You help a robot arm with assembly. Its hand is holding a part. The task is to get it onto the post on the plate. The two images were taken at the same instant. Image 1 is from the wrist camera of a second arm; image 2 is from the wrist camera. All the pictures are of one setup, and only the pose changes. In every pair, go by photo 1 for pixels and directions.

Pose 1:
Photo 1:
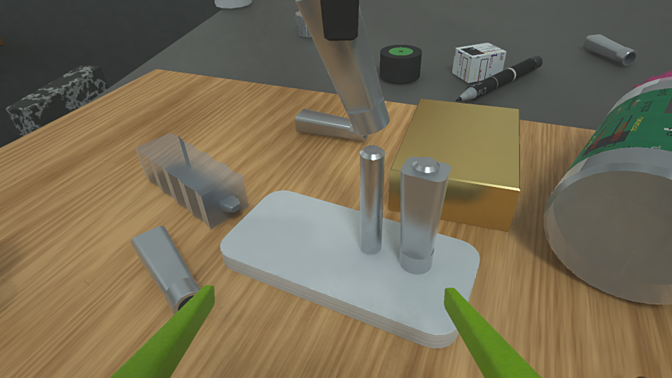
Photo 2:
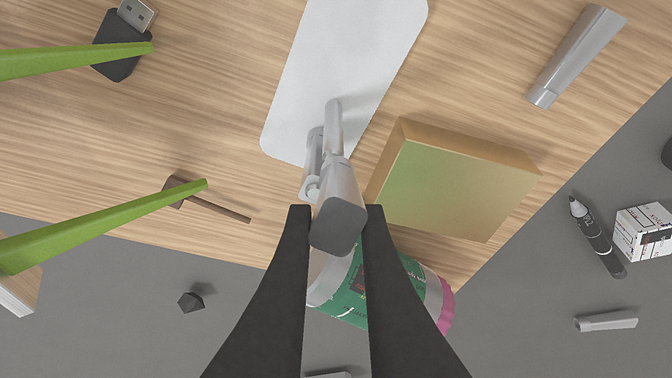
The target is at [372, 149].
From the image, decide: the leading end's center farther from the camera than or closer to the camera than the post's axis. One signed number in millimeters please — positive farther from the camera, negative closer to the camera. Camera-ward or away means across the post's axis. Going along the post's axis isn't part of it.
1.8
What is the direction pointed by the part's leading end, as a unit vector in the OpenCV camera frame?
[0.35, 0.76, 0.56]

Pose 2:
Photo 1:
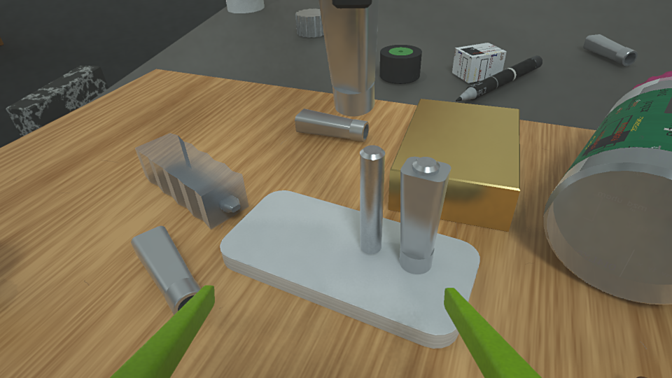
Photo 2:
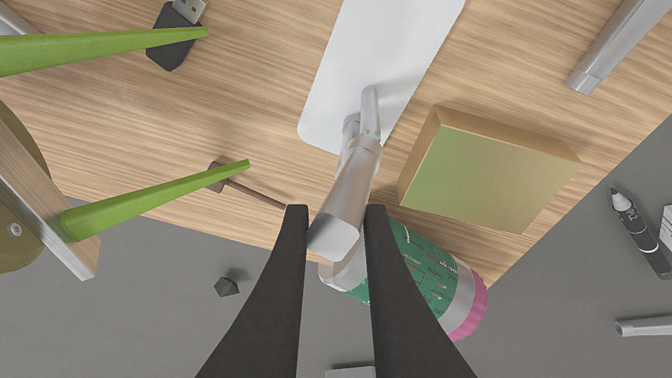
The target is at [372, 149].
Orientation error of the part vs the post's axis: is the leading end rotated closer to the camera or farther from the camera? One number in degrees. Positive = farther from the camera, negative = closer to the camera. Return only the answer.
11
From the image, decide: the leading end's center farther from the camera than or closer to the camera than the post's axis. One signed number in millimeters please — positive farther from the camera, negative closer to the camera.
-2.1
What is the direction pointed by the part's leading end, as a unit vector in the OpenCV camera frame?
[0.08, 0.67, 0.74]

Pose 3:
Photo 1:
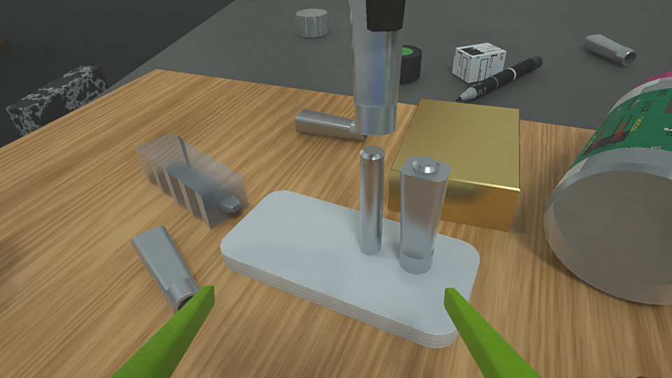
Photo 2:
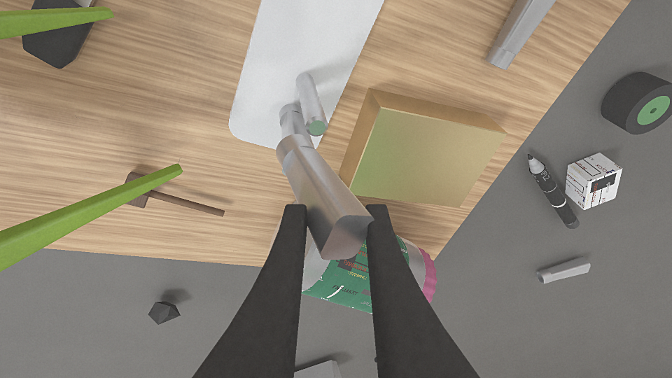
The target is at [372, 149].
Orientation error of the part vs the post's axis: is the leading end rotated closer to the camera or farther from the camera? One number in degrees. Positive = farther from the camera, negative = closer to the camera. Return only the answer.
-13
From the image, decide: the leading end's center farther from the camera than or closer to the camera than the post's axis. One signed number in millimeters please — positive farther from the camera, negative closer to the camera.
-10.2
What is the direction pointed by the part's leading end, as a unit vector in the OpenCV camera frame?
[0.02, 0.92, 0.40]

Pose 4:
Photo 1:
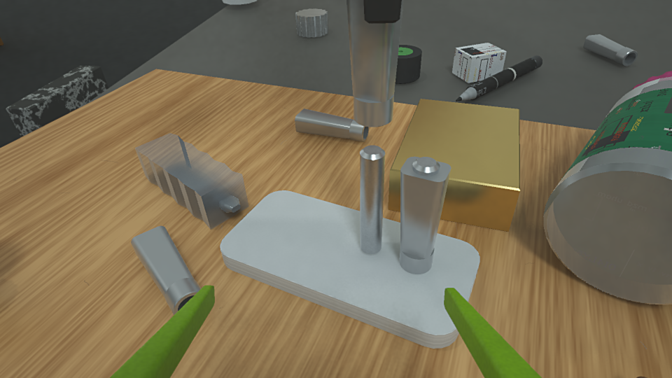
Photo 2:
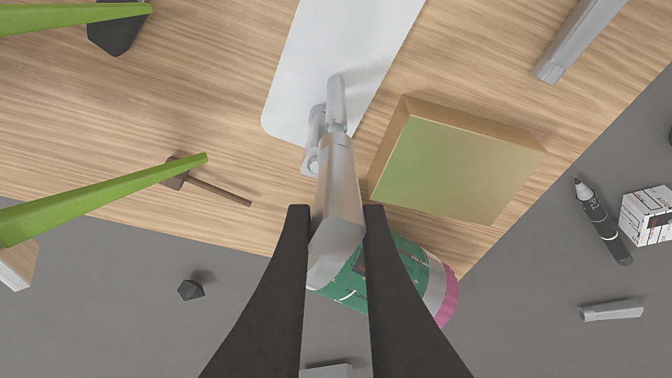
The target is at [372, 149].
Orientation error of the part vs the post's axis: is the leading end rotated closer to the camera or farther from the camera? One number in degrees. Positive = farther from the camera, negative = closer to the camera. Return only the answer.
0
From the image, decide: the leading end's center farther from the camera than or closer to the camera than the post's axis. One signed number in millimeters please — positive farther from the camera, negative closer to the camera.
0.0
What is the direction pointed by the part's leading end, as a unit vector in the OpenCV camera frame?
[0.04, 0.80, 0.60]

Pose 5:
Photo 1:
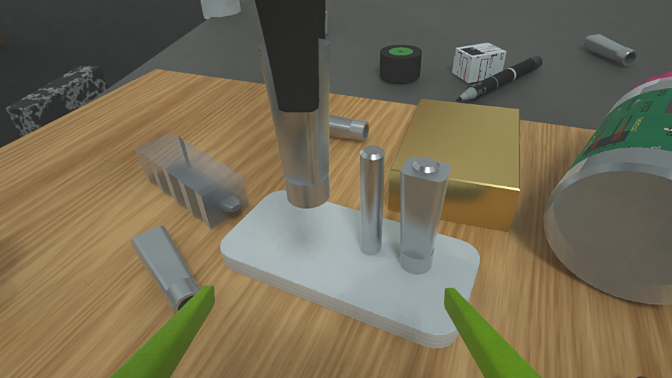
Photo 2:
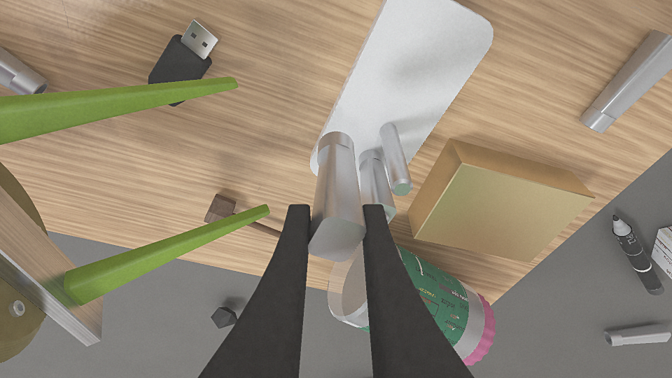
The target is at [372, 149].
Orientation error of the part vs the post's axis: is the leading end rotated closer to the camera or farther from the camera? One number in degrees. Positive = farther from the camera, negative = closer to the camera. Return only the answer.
0
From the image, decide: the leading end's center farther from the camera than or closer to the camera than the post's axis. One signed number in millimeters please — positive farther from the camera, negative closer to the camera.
-25.0
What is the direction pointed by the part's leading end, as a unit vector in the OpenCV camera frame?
[0.04, 0.80, 0.60]

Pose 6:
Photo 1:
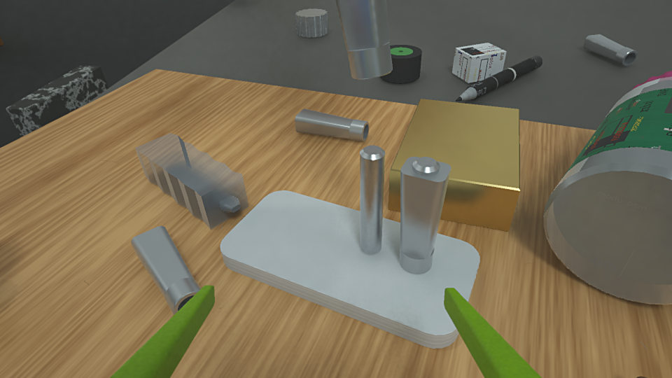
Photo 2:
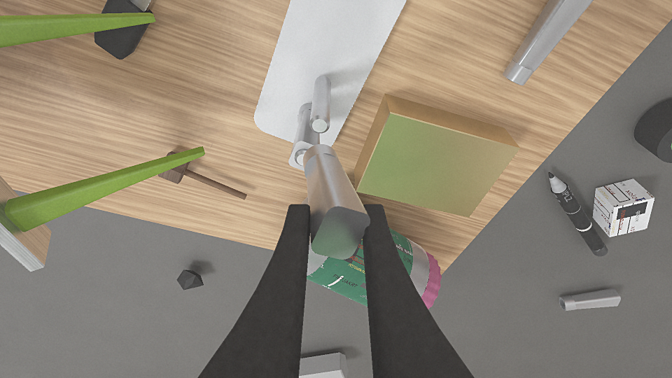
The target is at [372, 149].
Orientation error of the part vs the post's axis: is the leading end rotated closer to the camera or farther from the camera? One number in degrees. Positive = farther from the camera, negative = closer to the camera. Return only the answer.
-9
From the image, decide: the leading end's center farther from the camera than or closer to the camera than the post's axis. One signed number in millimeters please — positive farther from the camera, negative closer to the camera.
1.3
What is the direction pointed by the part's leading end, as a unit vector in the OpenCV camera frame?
[0.19, 0.87, 0.45]
